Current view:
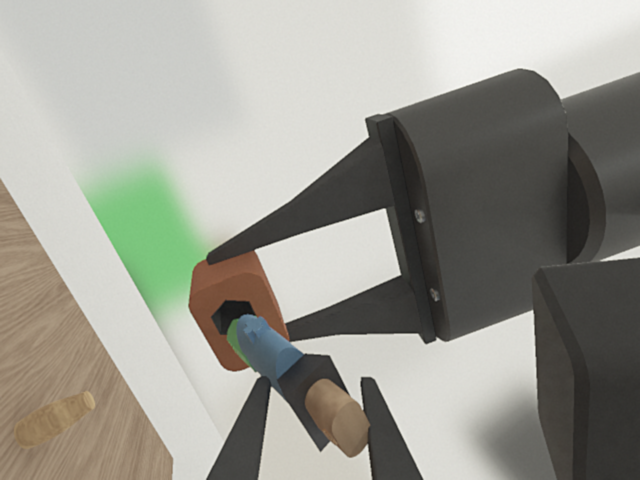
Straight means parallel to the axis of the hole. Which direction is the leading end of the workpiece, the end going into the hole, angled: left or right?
left

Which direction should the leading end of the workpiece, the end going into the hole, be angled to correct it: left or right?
right

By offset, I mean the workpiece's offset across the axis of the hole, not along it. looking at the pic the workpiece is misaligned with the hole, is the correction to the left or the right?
to the left

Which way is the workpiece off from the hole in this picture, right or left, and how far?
Right, 0.8 mm

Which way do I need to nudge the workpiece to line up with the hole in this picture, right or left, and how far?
Left, 0.8 mm

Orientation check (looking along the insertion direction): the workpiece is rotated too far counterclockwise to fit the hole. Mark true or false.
True

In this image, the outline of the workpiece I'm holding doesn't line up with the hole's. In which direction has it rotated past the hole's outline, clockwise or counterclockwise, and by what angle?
Counterclockwise, 4.9°.

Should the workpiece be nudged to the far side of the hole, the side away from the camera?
No

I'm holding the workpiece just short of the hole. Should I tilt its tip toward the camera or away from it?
Toward the camera.
